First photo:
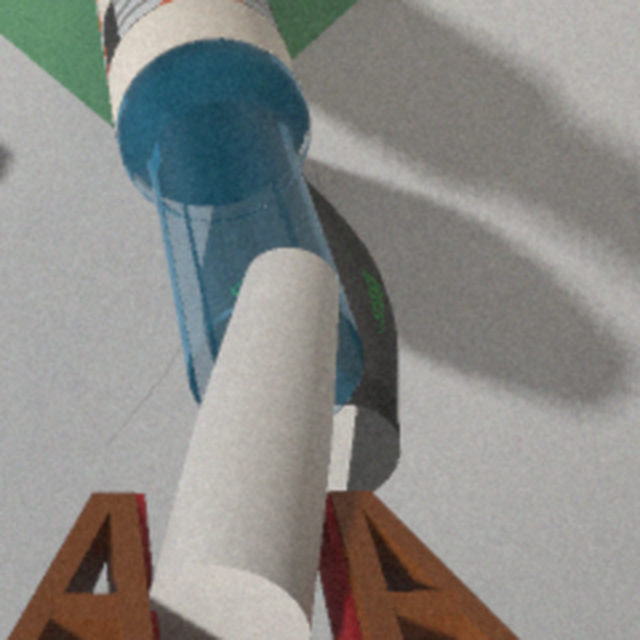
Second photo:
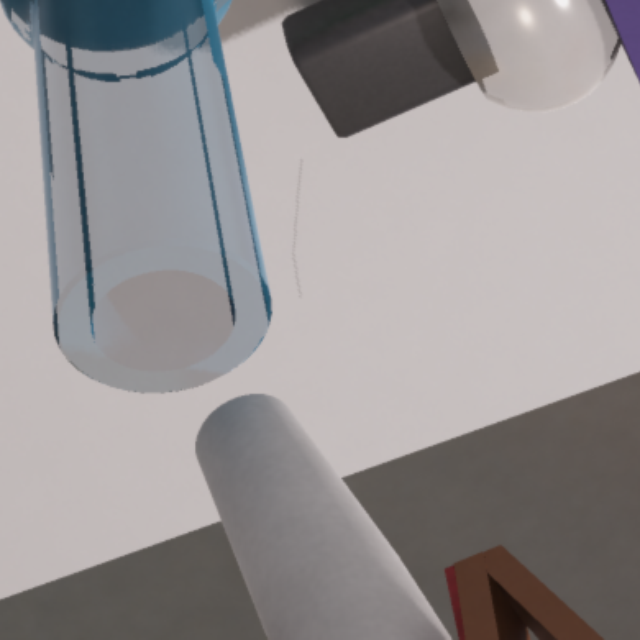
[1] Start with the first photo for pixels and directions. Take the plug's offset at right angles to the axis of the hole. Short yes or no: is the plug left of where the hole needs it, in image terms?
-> No
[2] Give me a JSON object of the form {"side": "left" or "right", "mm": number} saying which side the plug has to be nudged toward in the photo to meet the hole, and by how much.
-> {"side": "left", "mm": 3.7}
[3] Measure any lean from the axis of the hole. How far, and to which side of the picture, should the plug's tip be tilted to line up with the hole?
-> 17° to the left
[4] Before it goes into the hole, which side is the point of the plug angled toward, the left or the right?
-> It's angled toward the right.
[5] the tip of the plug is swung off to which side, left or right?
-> right
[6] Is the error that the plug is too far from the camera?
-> No
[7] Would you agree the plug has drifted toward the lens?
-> Yes
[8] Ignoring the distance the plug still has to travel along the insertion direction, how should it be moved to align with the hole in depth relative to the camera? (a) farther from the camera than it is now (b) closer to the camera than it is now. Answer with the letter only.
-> a
